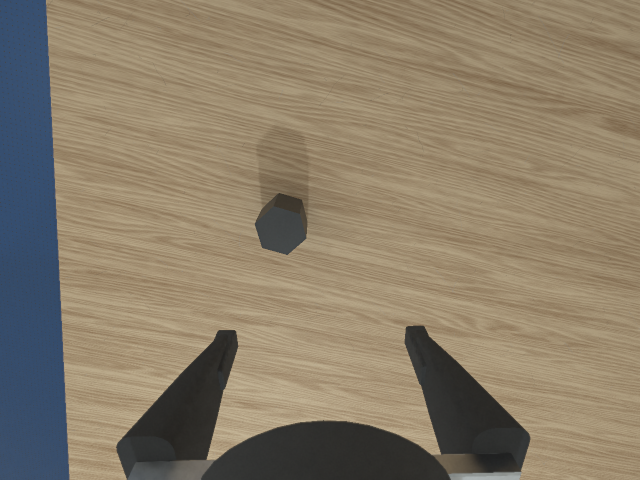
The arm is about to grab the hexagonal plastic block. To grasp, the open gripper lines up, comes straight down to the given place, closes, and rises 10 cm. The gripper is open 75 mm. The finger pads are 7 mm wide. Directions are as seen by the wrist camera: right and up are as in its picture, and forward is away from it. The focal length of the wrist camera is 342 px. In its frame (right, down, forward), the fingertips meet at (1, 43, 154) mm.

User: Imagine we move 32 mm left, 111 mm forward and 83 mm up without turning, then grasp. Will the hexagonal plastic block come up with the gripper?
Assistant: No

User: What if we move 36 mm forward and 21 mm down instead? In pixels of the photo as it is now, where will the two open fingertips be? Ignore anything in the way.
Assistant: (253, 358) and (388, 355)

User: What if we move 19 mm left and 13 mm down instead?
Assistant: (195, 368) and (362, 364)

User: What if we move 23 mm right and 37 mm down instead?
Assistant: (287, 422) and (455, 418)

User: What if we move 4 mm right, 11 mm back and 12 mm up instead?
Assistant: (240, 318) and (420, 314)

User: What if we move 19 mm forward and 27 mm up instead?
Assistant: (246, 273) and (395, 270)

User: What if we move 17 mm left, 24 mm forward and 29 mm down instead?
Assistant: (215, 381) and (359, 377)

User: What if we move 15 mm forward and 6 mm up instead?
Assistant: (244, 317) and (397, 314)

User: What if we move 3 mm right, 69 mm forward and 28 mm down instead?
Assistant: (268, 350) and (383, 347)
